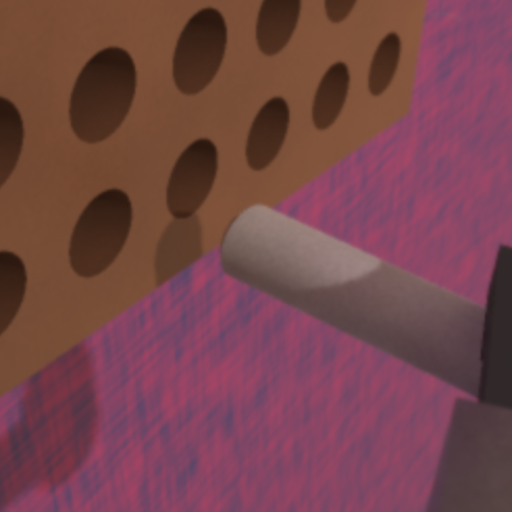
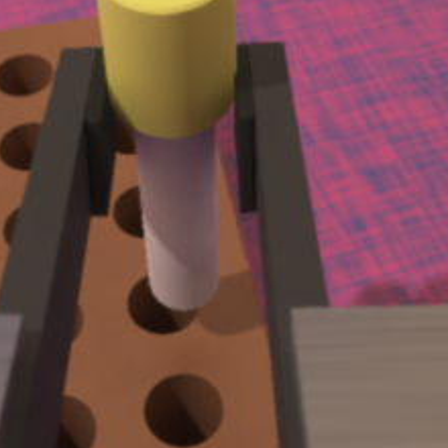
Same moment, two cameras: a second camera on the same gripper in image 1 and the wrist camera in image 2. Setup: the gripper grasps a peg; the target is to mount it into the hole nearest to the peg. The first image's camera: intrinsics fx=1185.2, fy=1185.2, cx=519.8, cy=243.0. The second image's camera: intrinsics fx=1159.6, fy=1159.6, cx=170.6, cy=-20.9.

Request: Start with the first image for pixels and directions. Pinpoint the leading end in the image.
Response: [239, 237]
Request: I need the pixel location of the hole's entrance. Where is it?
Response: [192, 178]
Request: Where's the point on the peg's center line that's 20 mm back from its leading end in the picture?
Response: [351, 290]
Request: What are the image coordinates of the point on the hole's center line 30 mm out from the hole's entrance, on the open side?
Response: [368, 247]
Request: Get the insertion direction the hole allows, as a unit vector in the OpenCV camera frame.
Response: [-0.91, -0.34, 0.24]
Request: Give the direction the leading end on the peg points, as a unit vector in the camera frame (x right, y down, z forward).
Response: [-0.86, -0.37, 0.34]
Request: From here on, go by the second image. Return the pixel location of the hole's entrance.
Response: [163, 302]
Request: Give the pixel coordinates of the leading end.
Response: [184, 282]
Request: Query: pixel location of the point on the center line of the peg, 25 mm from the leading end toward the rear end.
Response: [179, 199]
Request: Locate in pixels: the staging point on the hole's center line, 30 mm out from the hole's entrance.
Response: [155, 190]
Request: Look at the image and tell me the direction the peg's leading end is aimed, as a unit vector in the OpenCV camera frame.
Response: [0.04, 0.69, 0.73]
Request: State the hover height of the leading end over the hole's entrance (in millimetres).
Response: 12.0
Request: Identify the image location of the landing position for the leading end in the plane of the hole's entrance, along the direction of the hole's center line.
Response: [186, 324]
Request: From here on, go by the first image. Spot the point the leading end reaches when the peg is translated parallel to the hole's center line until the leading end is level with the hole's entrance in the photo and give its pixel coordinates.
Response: [170, 210]
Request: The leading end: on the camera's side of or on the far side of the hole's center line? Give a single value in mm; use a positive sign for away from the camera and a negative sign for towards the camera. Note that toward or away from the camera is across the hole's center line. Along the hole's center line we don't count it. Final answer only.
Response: -2.4
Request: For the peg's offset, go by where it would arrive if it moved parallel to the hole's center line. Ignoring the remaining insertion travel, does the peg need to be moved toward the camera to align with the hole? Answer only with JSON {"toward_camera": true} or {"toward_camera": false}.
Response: {"toward_camera": false}
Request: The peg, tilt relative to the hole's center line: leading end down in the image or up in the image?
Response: Up
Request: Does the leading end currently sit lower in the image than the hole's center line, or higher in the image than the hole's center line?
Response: Lower
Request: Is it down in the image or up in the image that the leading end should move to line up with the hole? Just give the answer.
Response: Up
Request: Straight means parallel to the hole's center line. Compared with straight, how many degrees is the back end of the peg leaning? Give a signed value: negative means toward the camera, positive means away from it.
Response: -6°
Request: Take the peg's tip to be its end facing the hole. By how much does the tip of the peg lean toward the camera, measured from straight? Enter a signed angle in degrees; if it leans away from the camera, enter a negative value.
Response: -6°
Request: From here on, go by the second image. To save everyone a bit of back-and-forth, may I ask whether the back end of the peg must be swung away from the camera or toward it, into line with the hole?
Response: Away
